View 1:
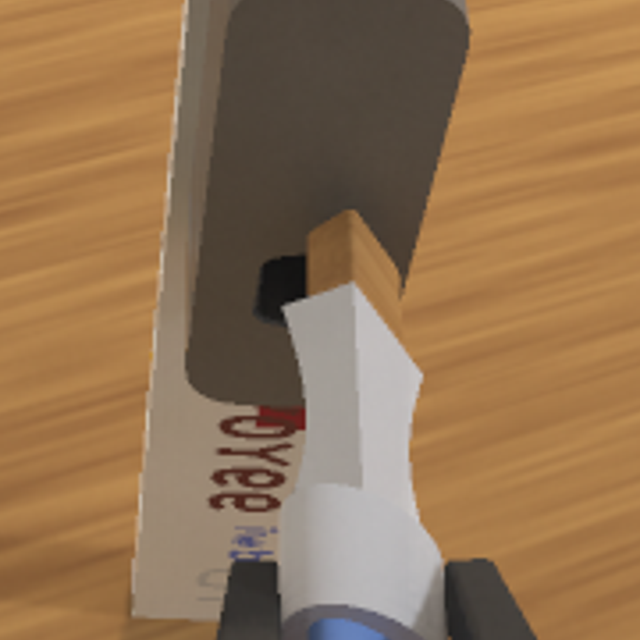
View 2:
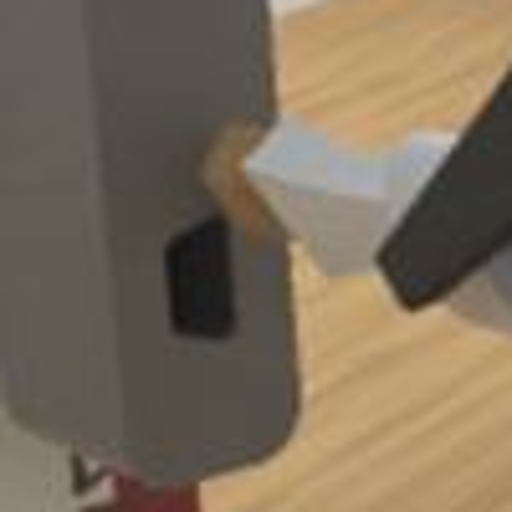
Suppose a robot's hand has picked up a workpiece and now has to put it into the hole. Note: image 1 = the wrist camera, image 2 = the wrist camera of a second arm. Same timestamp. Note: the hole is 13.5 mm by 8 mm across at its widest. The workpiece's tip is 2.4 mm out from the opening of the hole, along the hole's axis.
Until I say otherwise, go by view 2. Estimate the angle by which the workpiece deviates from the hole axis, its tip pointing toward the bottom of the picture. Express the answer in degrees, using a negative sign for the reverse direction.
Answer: 0
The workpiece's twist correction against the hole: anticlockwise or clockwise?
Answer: The twist correction is clockwise.
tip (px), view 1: [350, 248]
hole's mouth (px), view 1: [295, 292]
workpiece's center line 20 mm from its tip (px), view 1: [357, 398]
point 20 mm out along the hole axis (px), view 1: [300, 439]
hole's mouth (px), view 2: [200, 283]
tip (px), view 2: [239, 181]
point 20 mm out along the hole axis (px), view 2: [311, 316]
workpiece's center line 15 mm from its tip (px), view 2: [322, 200]
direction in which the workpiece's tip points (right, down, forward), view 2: [-0.48, -0.10, 0.87]
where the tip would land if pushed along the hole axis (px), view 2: [226, 178]
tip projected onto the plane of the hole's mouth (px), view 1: [349, 232]
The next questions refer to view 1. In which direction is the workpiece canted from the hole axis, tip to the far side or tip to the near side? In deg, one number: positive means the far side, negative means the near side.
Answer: 1
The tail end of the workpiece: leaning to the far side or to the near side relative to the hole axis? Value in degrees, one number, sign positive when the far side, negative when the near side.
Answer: -1
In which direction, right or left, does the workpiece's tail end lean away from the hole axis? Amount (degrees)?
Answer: 1 degree left
